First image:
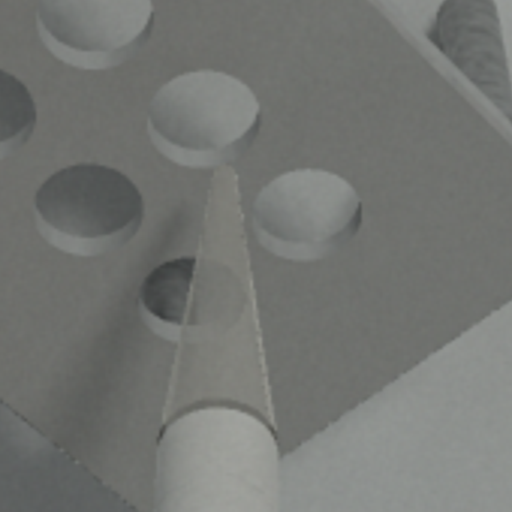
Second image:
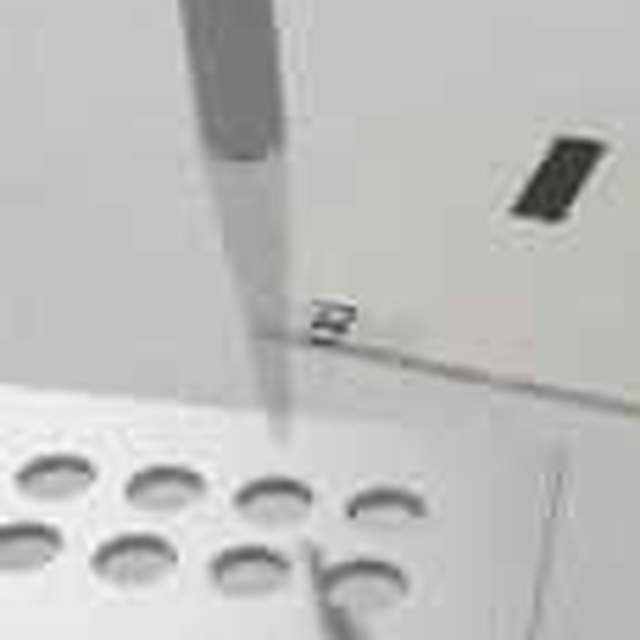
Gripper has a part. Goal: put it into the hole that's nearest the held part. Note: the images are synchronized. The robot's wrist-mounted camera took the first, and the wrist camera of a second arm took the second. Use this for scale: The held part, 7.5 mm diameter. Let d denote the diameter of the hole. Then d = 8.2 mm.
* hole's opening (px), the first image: (203, 120)
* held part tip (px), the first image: (224, 173)
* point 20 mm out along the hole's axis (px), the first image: (211, 287)
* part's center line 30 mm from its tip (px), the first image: (217, 442)
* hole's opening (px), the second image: (274, 500)
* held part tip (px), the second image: (280, 438)
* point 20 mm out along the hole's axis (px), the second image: (262, 326)
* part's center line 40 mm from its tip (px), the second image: (230, 29)
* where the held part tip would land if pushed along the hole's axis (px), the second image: (284, 495)
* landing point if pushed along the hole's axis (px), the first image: (221, 118)
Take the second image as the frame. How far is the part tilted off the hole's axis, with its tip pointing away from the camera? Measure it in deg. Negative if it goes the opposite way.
1
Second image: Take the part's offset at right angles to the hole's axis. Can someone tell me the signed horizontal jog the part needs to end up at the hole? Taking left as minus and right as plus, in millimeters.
-1.0 mm
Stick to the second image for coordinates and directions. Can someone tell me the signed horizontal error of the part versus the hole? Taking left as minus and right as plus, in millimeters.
+1.0 mm
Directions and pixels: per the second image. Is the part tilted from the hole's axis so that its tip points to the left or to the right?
right
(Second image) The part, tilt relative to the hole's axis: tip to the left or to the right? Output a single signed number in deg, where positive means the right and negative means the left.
3
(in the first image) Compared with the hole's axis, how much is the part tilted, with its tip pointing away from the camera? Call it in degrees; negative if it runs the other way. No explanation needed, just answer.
1
